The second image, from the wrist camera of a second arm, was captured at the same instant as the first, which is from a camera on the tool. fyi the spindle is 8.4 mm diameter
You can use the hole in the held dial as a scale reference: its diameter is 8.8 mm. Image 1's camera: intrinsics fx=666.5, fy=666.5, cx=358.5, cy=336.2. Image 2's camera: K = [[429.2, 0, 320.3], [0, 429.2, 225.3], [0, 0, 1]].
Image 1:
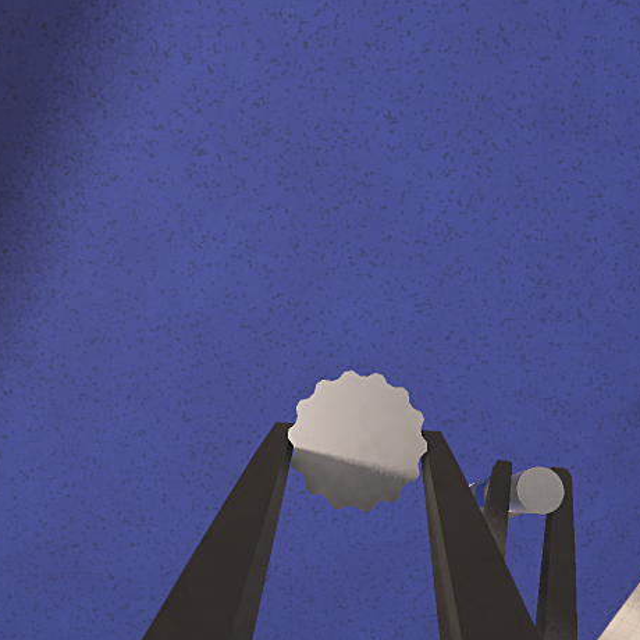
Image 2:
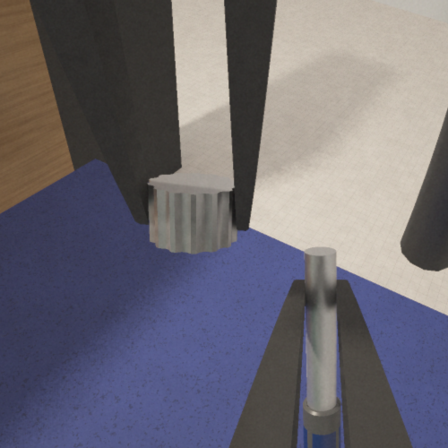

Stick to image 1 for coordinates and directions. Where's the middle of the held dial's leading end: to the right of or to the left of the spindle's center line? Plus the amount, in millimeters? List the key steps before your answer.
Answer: Leading end at [357, 438], spindle at [540, 490]
Gap along the axis ≈ 2.8 mm
Pushed straight on, it lands at [358, 439]
Its miss has a component of 179.7 px to the left
Scale that way ≈ 5.39 px/mm
Offset = 179.7 / 5.39 = 33.3 mm
Answer: Left, 33.3 mm
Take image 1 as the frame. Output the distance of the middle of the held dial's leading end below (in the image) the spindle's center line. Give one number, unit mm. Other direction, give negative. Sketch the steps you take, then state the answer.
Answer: Leading end at [357, 438], spindle at [540, 490]
Gap along the axis ≈ 2.8 mm
Pushed straight on, it lands at [358, 439]
Its miss has a component of 51.5 px toward the top of the picture
Scale that way ≈ 5.44 px/mm
Offset = 51.5 / 5.44 = 9.5 mm
Answer: -9.5
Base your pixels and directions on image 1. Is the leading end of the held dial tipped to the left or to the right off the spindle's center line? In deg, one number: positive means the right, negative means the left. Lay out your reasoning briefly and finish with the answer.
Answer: Leading end at [357, 438]
10 mm back along its center line: [357, 439]
If it were straight, that would be at [352, 432]
The difference has a component of 5.0 px to the right
At about 5.78 px/mm, that's 5.0 / 5.78 = 0.9 mm
Its back end leans asin(0.9 / 10) = 5° that way, so its leading end points to the left
Answer: -5
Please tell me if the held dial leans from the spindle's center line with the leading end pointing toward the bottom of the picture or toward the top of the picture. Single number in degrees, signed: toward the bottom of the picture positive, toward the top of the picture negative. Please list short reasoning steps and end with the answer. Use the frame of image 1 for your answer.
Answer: Leading end at [357, 438]
10 mm back along its center line: [357, 439]
If it were straight, that would be at [352, 432]
The difference has a component of 7.1 px toward the bottom of the picture
At about 5.84 px/mm, that's 7.1 / 5.84 = 1.2 mm
Its back end leans asin(1.2 / 10) = 7° that way, so its leading end points toward the top of the picture
Answer: -7
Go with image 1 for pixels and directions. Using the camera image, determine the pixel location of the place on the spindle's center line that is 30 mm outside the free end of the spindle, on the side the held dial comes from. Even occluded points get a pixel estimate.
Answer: [578, 485]
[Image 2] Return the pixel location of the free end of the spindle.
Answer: [320, 251]
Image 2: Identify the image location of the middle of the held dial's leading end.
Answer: [194, 237]
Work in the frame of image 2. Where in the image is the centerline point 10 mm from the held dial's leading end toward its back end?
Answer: [194, 202]
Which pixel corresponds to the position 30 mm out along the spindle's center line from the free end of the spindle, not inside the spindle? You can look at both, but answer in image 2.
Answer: [319, 134]
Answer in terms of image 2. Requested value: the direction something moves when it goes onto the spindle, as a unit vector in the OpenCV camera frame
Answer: [0.01, 0.98, 0.22]
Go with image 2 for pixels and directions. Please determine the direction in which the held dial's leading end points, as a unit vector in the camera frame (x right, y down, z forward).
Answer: [-0.09, 0.94, 0.33]
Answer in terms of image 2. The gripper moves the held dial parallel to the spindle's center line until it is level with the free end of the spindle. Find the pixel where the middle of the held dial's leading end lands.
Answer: [195, 247]
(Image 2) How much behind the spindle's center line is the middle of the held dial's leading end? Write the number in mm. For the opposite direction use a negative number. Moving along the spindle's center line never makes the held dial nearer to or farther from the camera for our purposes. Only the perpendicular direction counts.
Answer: 10.4
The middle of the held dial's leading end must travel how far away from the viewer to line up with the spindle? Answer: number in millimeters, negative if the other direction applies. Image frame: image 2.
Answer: -10.4
